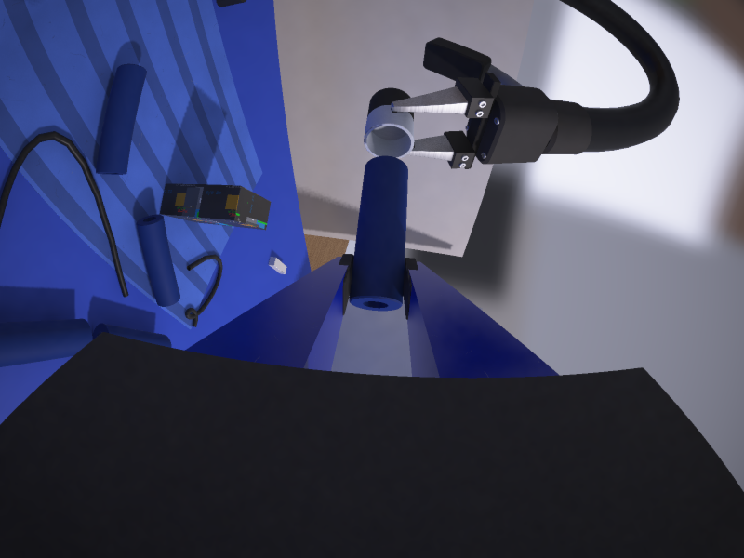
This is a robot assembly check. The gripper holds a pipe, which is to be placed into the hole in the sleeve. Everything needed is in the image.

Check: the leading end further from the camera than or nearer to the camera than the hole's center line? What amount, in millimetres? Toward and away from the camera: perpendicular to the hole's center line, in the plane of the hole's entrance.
0.0 mm

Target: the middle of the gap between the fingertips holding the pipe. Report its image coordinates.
(378, 270)

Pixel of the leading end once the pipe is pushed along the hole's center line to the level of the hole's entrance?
(388, 142)

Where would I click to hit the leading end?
(386, 170)

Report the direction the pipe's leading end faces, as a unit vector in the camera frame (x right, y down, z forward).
[0.08, -0.94, 0.33]

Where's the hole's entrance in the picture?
(388, 142)

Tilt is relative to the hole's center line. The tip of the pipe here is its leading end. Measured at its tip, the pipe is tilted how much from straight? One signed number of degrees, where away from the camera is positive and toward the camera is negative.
-4°

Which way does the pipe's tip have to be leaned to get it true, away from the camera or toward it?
Away

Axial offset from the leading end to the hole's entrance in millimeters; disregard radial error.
25.8 mm

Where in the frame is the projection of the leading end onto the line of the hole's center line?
(386, 170)

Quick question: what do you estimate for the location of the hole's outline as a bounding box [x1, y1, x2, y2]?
[366, 125, 411, 158]
